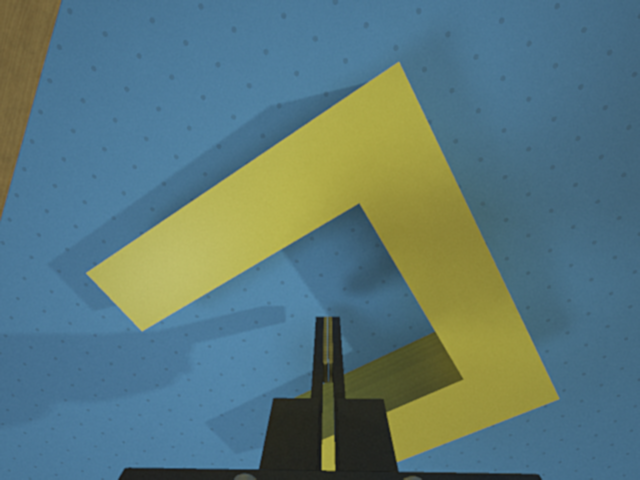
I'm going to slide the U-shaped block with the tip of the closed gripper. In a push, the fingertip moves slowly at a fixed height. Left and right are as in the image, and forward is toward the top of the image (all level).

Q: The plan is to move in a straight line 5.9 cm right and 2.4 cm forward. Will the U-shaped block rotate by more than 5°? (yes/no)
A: no

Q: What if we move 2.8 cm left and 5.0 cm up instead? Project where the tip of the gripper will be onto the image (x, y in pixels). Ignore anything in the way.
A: (229, 429)
